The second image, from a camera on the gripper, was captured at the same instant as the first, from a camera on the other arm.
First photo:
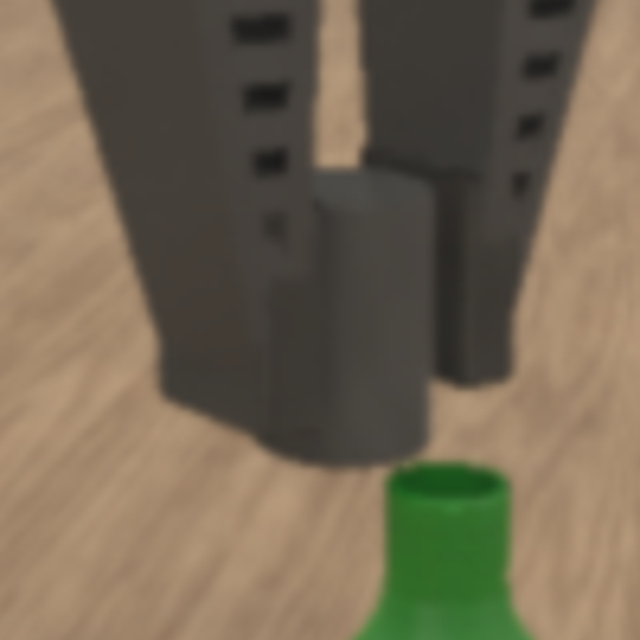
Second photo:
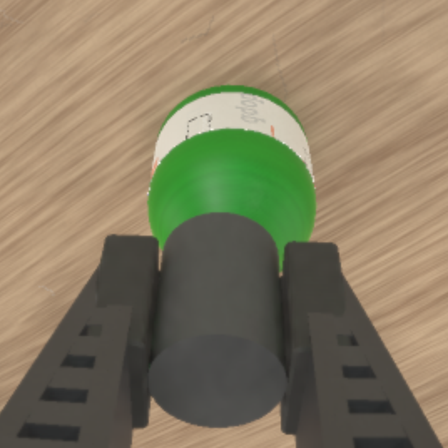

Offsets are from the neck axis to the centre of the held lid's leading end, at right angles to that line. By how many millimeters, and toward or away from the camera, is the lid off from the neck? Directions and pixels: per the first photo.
8.8 mm away from the camera.
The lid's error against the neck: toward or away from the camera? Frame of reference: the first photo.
Away
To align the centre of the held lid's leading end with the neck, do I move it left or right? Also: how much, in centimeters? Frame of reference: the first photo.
1.12 cm right
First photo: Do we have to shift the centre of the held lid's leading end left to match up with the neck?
no
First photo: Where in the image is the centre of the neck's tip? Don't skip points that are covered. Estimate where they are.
(448, 481)
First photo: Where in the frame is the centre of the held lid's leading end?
(342, 440)
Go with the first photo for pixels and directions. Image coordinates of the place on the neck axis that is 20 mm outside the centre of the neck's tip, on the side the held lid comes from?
(450, 295)
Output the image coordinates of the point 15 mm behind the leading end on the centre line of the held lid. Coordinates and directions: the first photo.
(340, 304)
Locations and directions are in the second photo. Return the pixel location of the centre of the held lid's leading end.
(220, 258)
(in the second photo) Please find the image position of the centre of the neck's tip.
(231, 318)
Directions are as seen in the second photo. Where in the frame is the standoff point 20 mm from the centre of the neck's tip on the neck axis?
(230, 405)
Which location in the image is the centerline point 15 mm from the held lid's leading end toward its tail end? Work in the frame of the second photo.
(218, 322)
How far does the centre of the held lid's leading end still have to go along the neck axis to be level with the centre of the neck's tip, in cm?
0.11 cm
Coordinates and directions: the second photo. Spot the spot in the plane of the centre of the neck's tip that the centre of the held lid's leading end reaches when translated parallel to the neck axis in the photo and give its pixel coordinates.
(220, 254)
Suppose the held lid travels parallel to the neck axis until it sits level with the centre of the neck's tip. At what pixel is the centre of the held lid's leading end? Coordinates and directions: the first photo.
(342, 449)
